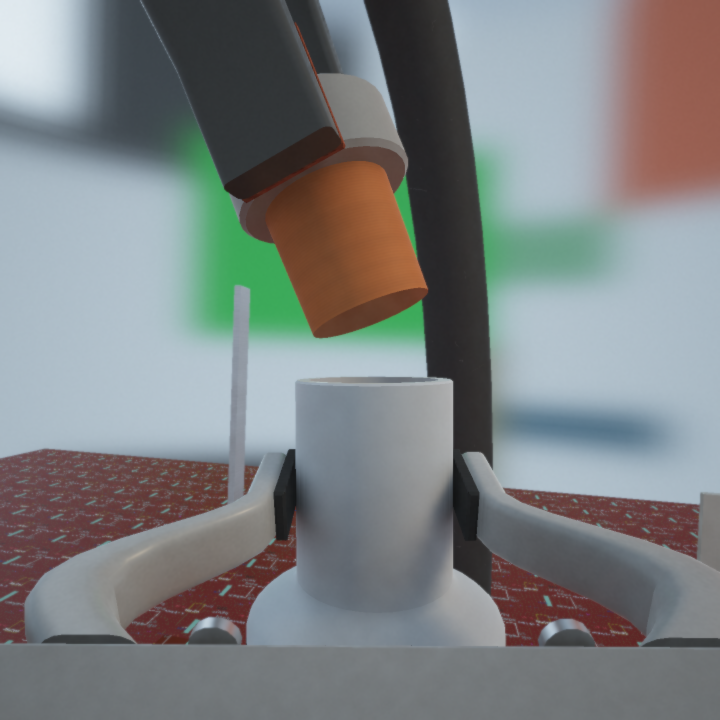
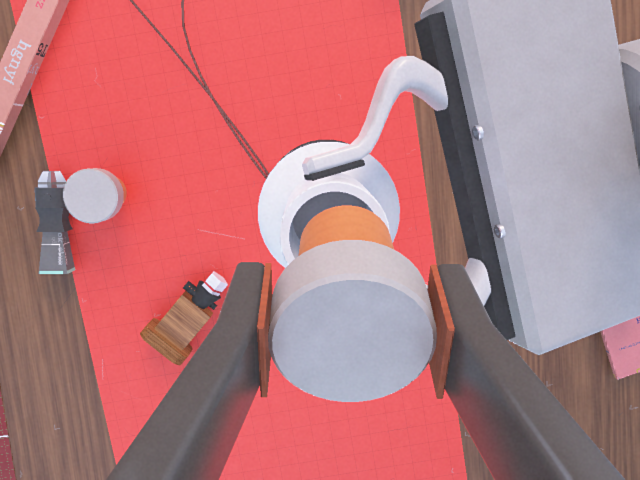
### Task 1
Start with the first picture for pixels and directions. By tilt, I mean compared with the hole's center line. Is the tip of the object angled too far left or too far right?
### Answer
Too far right
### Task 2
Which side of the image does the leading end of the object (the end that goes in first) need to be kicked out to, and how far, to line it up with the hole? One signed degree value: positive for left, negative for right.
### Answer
21°
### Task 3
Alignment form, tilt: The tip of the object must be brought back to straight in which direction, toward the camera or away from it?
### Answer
The tip must be brought back 6° away from the camera.
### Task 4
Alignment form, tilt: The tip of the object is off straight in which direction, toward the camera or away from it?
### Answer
The tip is off straight by 6° toward the camera.
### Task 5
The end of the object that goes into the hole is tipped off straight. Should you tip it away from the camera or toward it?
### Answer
away
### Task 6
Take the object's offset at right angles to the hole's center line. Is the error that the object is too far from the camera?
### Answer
No
